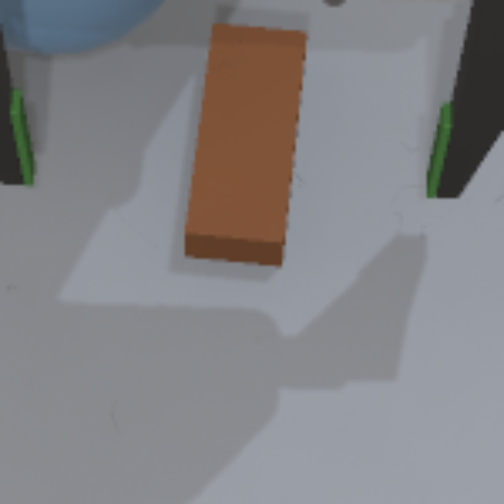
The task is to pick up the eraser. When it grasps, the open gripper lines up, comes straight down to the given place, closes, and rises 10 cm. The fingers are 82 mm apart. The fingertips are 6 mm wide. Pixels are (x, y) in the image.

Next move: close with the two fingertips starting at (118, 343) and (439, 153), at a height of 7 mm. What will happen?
A finger catches its edge, and pushes it aside.
